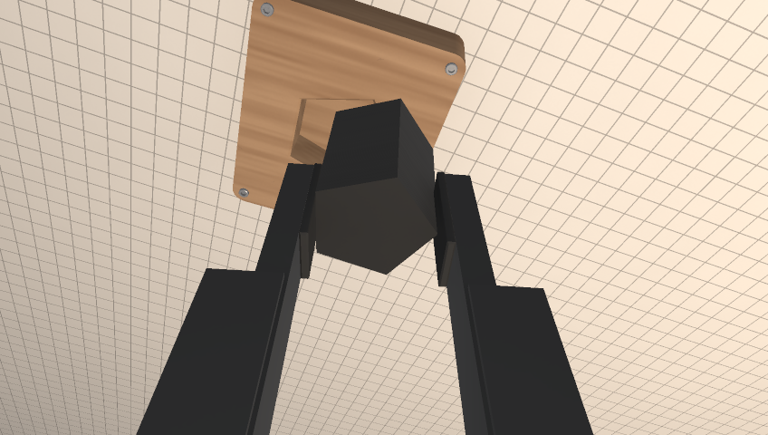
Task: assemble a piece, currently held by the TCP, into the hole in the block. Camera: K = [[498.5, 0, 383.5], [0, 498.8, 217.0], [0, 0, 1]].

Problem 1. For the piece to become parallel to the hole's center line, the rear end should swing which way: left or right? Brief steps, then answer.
Leading end at (379, 144)
30 mm back along its center line: (374, 190)
If it were straight, that would be at (370, 192)
The difference has a component of 3.7 px right
At about 2.97 px/mm, that's 3.7 / 2.97 = 1.2 mm
Its rear end leans asin(1.2 / 30) = 2° that way, so its leading end points left
=> left

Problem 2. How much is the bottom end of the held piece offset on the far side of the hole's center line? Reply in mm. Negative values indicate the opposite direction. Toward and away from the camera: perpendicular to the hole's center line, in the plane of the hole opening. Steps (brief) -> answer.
Leading end at (379, 144), hole at (340, 143)
Gap along the axis ≈ 14.3 mm
Pushed straight in, it lands at (382, 125)
Its miss has a component of 28.3 px closer to the camera
Scale that way ≈ 2.08 px/mm
Offset = 28.3 / 2.08 = 13.6 mm
=> -13.6

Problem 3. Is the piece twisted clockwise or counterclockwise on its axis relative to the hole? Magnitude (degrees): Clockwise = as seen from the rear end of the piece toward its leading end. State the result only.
counterclockwise, 12 deg

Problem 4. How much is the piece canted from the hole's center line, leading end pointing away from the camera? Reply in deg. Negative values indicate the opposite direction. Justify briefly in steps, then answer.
If it were straight, the piece would be seen about 33° from end-on
It's seen about 31° from end-on
Its rear end leans 33 - 31 = 2° closer to the camera, so its leading end points farther from the camera
=> 2

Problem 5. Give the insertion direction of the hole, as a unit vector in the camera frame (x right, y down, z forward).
[0.09, -0.65, 0.75]

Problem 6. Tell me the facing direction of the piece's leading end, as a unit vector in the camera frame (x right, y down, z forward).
[0.05, -0.64, 0.77]

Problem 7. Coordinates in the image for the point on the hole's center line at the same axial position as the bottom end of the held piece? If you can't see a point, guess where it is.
(335, 163)

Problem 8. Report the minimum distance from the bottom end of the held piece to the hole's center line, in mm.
20.2 mm
